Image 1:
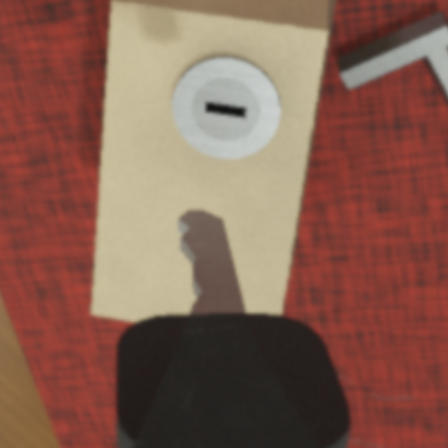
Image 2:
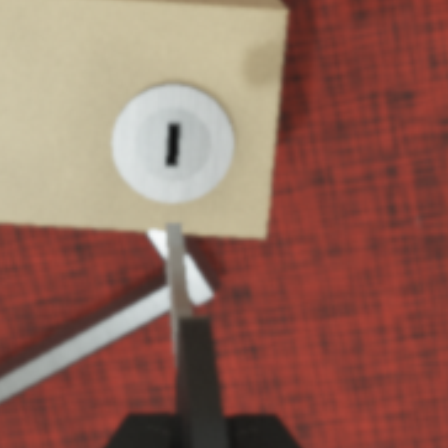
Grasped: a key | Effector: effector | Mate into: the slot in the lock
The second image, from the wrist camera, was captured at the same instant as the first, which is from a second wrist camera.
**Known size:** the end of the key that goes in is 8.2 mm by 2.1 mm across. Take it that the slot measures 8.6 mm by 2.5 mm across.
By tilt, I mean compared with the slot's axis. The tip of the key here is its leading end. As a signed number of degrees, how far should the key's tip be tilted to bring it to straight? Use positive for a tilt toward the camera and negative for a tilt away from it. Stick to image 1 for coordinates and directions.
+6.5°
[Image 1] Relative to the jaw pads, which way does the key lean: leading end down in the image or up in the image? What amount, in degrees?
4.3° down
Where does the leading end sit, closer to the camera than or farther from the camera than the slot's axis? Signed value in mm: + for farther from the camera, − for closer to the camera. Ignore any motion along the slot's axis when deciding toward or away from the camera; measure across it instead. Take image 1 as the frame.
-0.1
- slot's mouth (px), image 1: (225, 109)
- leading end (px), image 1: (195, 215)
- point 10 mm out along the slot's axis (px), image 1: (219, 129)
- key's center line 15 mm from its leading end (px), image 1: (204, 263)
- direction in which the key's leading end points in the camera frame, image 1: [-0.10, -0.31, 0.95]
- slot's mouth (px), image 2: (173, 144)
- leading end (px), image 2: (172, 229)
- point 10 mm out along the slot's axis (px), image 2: (172, 160)
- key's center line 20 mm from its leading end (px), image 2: (182, 321)
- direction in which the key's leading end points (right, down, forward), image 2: [-0.08, -0.45, 0.89]
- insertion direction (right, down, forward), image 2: [-0.02, -0.24, 0.97]
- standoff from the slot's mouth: 43.5 mm
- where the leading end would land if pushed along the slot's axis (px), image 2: (173, 145)
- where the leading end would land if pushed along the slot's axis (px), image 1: (226, 109)
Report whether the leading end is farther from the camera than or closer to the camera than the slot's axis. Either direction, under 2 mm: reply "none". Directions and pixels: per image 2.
none
